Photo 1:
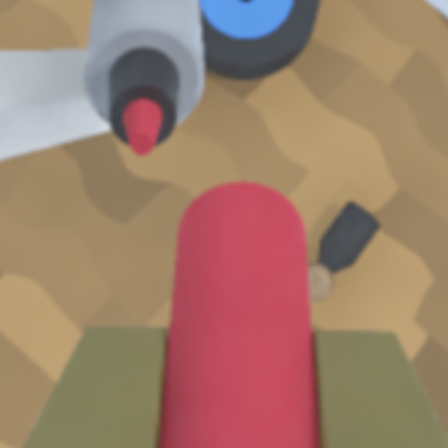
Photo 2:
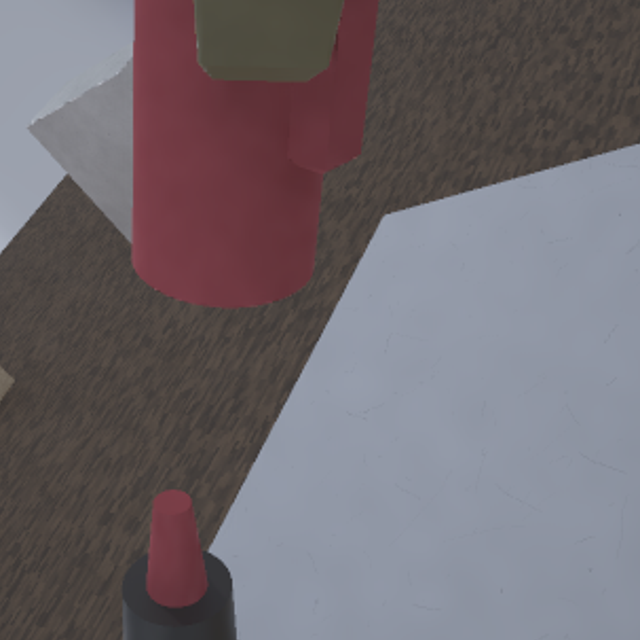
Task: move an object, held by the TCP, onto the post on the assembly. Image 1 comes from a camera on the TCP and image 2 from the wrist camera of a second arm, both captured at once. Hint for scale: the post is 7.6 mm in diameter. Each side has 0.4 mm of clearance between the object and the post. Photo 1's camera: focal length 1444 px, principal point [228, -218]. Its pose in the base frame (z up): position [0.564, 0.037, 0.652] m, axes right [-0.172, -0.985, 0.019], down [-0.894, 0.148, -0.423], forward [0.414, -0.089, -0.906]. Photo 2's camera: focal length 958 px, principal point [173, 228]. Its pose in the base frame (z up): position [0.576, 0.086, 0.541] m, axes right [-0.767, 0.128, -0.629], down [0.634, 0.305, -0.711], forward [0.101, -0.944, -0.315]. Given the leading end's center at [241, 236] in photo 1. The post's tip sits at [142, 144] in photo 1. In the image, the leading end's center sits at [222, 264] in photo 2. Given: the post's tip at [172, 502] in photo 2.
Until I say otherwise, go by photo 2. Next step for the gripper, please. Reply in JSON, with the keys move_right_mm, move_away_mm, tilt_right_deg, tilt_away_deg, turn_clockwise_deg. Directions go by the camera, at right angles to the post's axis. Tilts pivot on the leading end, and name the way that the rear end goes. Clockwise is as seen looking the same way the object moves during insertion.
{"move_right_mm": -3.7, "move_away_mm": -9.0, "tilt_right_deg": -4, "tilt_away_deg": 3, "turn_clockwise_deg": 0}
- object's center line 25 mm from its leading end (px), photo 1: [239, 433]
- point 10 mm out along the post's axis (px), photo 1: [140, 194]
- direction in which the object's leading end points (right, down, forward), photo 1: [0.02, -0.26, 0.96]
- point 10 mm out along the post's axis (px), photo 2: [164, 353]
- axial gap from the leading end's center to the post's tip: 11 mm
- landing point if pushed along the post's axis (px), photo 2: [226, 414]
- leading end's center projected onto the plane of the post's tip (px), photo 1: [235, 178]
